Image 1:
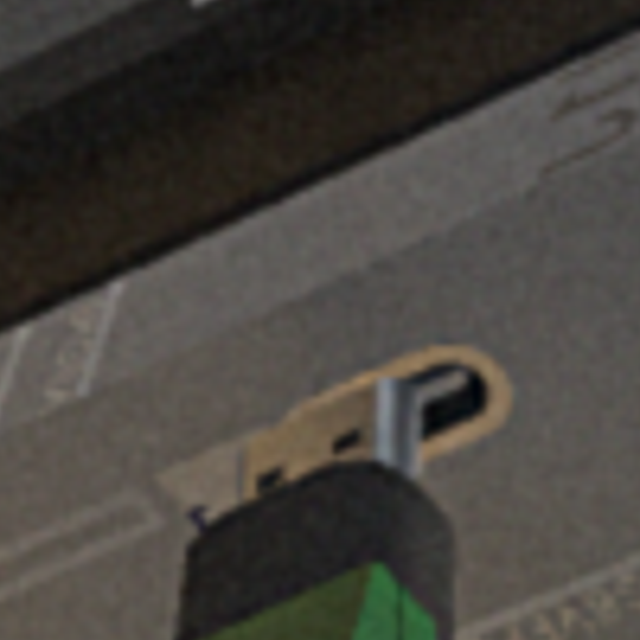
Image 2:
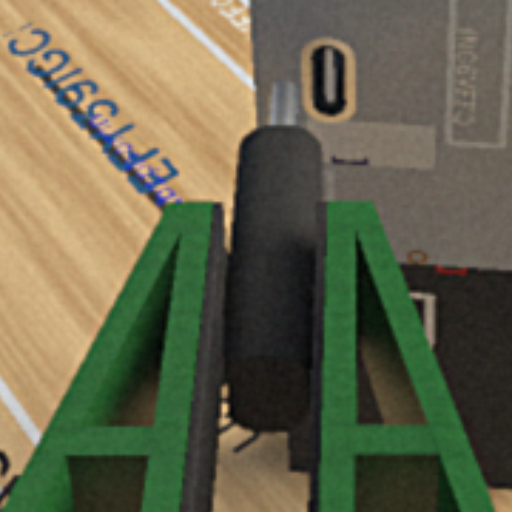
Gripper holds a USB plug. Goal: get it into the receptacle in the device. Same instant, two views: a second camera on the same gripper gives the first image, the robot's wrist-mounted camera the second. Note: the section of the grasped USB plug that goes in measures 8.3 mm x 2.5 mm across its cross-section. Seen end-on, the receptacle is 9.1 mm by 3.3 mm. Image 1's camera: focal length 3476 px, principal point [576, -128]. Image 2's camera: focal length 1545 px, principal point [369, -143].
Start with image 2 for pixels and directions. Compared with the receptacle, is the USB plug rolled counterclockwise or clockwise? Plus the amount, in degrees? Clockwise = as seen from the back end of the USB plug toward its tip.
0 deg
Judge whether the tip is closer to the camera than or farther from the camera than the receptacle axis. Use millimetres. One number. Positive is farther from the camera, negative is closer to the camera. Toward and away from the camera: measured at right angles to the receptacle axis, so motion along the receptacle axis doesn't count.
0.7
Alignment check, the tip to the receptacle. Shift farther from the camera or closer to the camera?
closer
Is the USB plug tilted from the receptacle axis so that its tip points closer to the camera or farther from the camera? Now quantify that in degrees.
3 deg farther
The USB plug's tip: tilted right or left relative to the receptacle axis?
left
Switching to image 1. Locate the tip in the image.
[330, 424]
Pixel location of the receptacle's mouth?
[395, 417]
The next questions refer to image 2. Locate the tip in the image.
[284, 113]
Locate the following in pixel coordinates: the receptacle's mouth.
[328, 81]
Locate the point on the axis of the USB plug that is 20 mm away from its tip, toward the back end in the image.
[274, 279]
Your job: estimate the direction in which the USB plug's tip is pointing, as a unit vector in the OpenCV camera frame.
[0.00, -0.54, 0.84]
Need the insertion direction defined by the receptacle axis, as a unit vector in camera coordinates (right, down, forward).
[0.09, -0.57, 0.82]
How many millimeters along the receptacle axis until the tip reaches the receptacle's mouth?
4.5 mm
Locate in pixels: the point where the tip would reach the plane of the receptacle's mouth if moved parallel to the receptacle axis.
[291, 79]
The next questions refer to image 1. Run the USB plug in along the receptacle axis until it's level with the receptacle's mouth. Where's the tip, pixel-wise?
[346, 358]
